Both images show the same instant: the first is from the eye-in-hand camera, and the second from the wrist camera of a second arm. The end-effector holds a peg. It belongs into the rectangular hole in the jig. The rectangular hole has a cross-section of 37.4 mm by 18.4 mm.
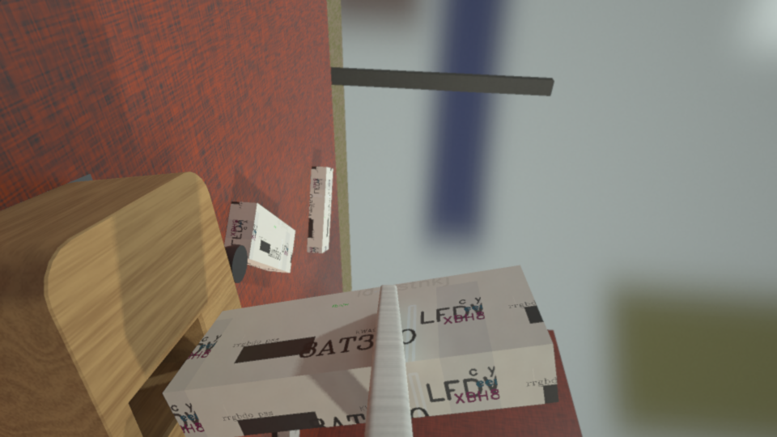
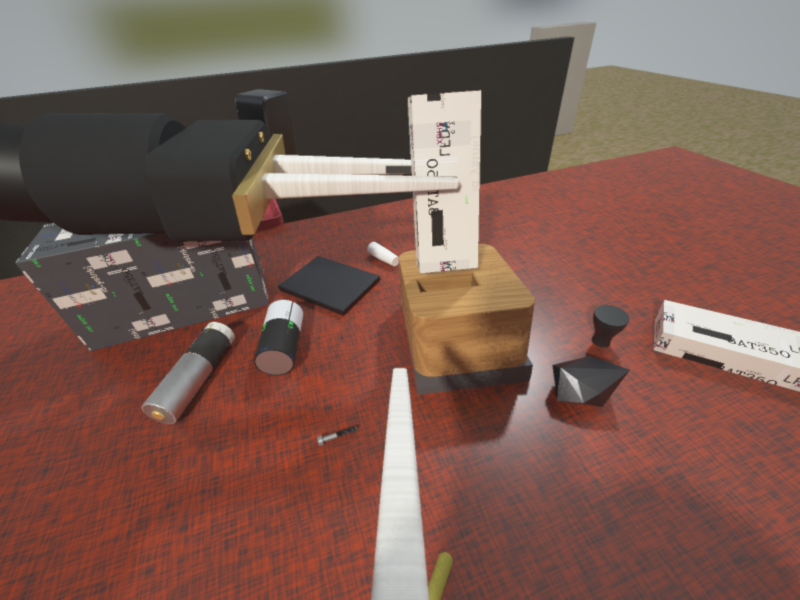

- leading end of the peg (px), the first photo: (207, 369)
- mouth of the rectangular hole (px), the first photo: (179, 378)
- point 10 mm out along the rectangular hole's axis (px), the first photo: (210, 377)
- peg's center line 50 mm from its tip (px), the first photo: (368, 348)
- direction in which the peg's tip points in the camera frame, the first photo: [-0.97, 0.17, 0.15]
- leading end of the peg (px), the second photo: (446, 265)
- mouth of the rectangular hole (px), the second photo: (447, 281)
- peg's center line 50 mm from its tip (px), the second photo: (444, 185)
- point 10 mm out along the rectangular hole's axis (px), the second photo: (447, 267)
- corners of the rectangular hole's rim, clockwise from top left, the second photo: (416, 277), (472, 272), (479, 285), (420, 291)
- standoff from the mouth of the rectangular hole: 9.7 mm
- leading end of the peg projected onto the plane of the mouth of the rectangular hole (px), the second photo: (446, 279)
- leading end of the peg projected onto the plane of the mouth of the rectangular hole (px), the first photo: (176, 370)
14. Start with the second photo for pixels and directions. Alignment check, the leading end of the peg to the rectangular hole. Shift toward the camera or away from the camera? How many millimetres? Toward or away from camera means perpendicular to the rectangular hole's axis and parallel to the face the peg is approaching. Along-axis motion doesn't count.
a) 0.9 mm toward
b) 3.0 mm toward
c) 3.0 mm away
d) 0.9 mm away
b
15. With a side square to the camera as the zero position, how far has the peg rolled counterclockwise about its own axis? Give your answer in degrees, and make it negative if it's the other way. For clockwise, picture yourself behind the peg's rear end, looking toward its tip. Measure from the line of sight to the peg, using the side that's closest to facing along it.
11.3
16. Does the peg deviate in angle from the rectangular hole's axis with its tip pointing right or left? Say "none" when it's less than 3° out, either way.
none
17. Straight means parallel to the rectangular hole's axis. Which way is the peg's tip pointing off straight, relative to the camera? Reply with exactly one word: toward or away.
toward
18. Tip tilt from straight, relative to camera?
6.2° toward the camera.
